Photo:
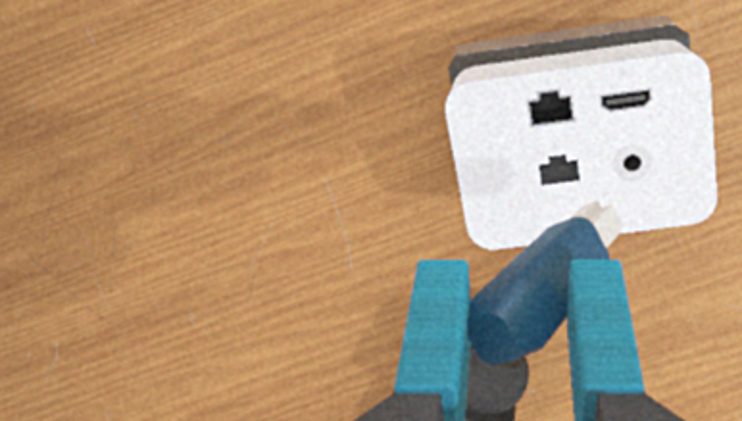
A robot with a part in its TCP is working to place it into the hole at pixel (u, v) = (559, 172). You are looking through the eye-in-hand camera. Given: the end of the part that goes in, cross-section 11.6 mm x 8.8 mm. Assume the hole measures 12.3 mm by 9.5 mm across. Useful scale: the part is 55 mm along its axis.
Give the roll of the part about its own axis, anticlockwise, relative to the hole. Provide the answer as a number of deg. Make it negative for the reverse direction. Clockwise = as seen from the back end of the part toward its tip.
23
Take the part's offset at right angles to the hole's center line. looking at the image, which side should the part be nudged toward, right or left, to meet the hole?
left
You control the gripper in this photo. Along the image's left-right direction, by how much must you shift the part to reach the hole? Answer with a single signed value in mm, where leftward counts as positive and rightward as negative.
+8.4 mm
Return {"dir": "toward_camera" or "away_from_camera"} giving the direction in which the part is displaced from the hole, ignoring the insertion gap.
{"dir": "away_from_camera"}
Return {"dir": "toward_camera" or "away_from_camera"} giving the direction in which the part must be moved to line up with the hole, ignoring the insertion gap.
{"dir": "toward_camera"}
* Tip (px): x=600, y=221
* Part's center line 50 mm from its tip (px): x=504, y=325
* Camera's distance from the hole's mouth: 19.8 cm
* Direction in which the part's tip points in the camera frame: [0.48, -0.29, 0.83]
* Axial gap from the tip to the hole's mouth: 30.0 mm
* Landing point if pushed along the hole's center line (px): x=588, y=178
